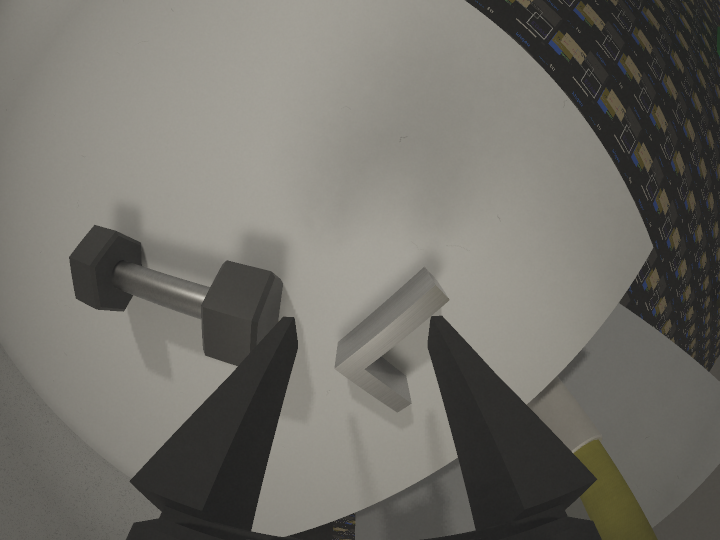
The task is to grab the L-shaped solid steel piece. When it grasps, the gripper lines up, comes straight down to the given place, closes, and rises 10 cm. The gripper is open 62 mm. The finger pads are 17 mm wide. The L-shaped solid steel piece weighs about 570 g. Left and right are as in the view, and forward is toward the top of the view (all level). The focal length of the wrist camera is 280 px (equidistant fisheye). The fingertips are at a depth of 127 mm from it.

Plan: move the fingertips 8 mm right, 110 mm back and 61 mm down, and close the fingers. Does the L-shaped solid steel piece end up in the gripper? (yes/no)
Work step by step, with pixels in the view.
Open fingertips: (335, 400) and (407, 399)
Their height above the table: 17 mm
Way in: clear.
The fingers overlap it by 17 mm from their tips.
They meet a corner or a slope.
That's too steep for friction to hold.
Answer: no

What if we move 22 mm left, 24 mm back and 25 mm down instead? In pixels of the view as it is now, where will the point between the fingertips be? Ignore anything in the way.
(324, 343)

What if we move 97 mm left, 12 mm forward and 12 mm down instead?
(187, 294)

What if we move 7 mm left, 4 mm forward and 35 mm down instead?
(349, 293)

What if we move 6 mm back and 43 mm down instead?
(362, 302)
